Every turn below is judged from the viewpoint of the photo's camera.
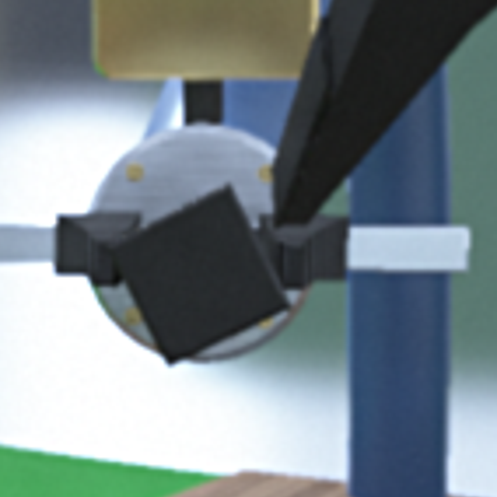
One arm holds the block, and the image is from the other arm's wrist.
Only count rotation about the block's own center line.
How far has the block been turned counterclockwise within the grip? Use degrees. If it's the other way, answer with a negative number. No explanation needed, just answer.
28
